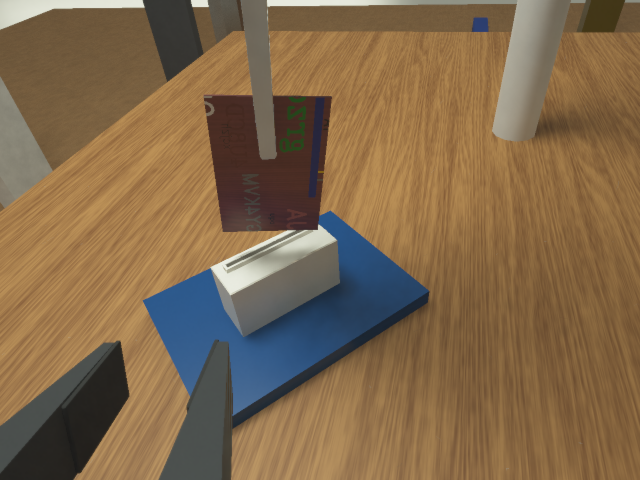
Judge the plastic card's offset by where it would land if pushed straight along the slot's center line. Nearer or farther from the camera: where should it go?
farther

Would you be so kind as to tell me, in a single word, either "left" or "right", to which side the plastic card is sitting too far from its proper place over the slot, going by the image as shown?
right

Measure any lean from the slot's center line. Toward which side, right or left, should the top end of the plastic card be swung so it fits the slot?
left

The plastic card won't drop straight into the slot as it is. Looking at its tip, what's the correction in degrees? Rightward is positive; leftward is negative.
+6.4°

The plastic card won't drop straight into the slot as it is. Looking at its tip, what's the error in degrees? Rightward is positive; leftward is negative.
-6.4°

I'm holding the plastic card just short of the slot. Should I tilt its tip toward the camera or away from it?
Toward the camera.

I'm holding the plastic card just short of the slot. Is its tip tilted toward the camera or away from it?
Away from the camera.

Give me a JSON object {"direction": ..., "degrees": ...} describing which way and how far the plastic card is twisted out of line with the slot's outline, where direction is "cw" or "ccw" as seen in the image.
{"direction": "cw", "degrees": 28.6}

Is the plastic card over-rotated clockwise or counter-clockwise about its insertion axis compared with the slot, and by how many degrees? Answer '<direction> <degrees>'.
clockwise 28.6

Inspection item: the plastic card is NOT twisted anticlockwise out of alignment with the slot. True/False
True
